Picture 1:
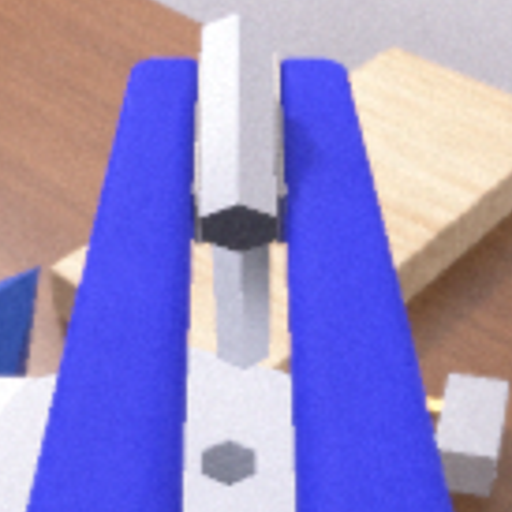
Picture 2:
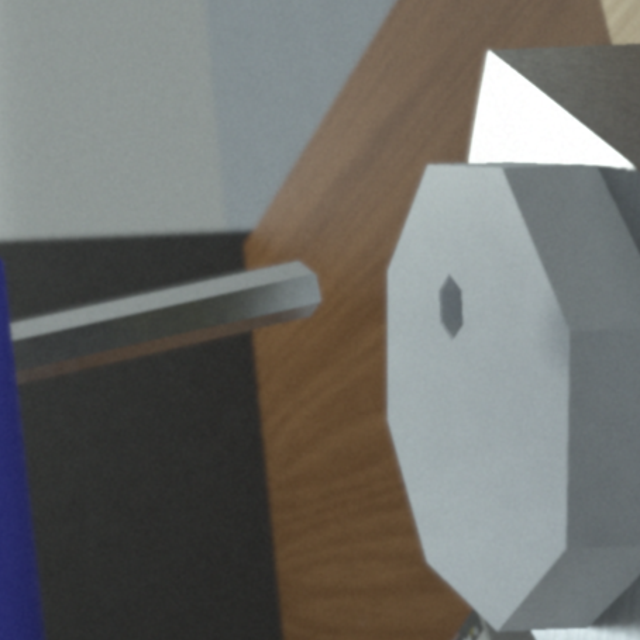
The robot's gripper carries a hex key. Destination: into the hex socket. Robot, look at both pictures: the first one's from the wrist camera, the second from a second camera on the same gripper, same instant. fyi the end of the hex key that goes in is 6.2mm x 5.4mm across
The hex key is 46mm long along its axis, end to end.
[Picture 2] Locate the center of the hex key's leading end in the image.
[307, 288]
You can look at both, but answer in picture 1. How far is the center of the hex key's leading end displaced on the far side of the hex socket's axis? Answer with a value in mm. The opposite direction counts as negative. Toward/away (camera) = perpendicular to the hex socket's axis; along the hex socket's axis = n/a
2.7
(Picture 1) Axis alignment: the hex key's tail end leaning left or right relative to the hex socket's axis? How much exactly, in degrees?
left, 1°
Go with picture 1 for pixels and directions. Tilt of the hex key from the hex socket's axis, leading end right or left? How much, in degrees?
right, 1°
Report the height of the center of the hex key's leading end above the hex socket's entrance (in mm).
14.7 mm
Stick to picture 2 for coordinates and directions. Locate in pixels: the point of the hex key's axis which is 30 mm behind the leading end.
[47, 346]
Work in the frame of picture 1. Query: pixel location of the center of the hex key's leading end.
[243, 346]
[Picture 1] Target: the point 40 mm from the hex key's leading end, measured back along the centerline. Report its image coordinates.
[238, 95]
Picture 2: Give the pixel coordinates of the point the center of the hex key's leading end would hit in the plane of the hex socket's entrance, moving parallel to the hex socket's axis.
[444, 282]
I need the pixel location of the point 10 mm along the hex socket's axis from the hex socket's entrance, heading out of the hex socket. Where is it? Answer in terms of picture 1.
[228, 396]
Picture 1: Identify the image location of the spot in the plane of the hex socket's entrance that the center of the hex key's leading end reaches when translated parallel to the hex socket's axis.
[243, 444]
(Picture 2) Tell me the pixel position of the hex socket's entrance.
[450, 307]
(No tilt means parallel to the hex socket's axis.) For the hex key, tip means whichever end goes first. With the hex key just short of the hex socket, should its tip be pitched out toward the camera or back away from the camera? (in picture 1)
Out toward the camera
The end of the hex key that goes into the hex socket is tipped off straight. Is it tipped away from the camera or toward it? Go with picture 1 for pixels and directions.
away
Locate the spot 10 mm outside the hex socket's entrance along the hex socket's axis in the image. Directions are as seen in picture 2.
[356, 311]
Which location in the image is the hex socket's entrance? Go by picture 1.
[228, 461]
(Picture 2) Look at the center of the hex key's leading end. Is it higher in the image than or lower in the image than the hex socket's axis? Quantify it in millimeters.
higher, 2.7 mm
